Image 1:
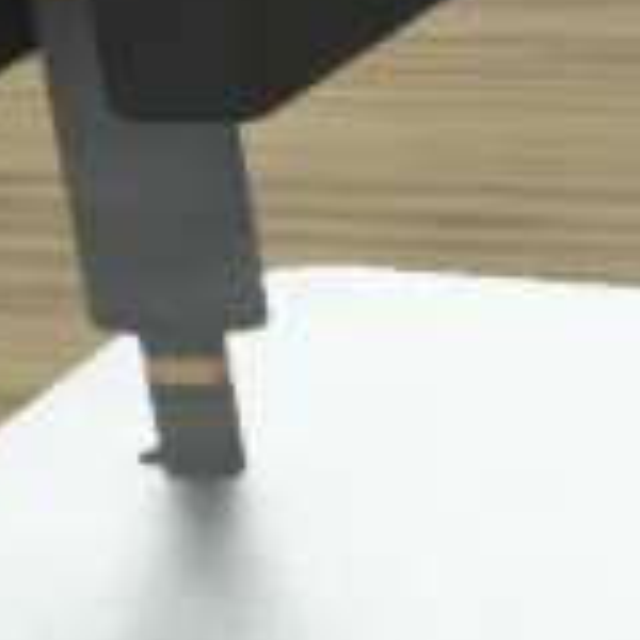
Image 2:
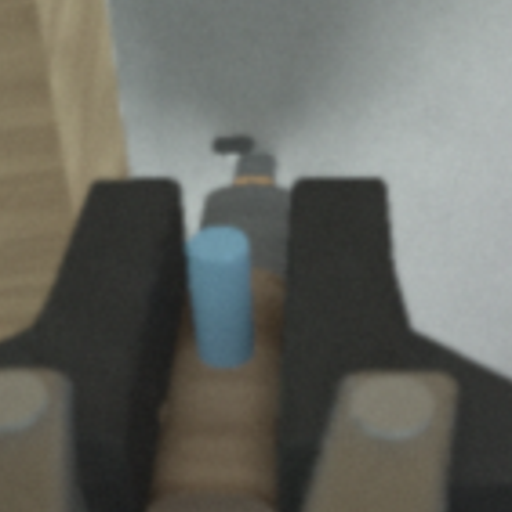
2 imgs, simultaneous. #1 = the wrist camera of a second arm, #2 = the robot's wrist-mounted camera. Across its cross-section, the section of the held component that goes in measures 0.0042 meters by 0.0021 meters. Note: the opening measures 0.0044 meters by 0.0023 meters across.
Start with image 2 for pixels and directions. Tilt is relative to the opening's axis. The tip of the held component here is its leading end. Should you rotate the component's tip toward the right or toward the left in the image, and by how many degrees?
Toward the left, 3.1°

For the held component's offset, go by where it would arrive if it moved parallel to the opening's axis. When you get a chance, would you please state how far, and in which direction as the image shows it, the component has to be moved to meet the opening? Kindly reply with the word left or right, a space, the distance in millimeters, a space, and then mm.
left 2 mm

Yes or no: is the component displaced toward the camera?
No
